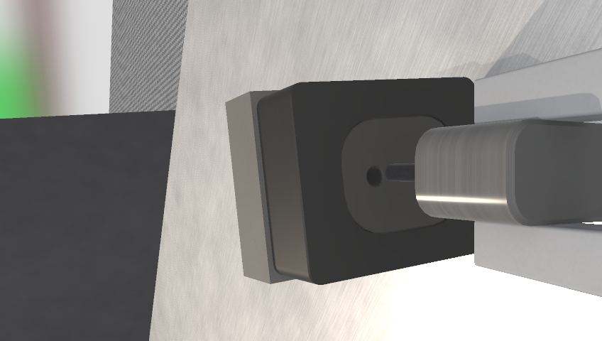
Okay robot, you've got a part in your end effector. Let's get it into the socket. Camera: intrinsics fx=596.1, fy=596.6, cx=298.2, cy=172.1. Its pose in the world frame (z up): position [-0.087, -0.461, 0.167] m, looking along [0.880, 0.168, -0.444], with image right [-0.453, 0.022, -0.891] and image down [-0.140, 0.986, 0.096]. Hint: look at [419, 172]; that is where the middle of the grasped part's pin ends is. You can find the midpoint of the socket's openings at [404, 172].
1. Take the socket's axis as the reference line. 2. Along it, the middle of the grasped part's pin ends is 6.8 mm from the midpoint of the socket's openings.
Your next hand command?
Swing the part's tail end 3° up in the image and 3° closer to the camera, pivoting on its tip. Turn it 5° counterclockwise, as seen from its tail end. Then guide it straight in.

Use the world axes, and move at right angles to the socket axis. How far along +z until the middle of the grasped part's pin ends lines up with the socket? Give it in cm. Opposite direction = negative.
0.00

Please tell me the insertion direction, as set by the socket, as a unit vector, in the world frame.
[0.98, 0.19, 0.00]

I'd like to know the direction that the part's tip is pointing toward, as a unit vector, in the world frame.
[0.99, 0.14, 0.05]

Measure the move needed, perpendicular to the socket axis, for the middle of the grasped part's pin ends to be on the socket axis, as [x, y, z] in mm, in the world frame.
[0.0, -0.2, 0.0]

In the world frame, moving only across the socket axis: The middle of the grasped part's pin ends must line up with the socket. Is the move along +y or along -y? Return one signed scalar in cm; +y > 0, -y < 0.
-0.02

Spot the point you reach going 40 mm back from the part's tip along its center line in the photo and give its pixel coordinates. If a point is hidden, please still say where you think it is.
[549, 172]

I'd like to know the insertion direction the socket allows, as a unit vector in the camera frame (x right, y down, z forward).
[-0.44, 0.05, 0.90]

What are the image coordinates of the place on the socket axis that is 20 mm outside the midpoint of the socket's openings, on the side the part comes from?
[453, 169]

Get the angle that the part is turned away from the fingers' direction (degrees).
0°

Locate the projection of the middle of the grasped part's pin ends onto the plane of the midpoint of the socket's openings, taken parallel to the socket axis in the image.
[404, 173]
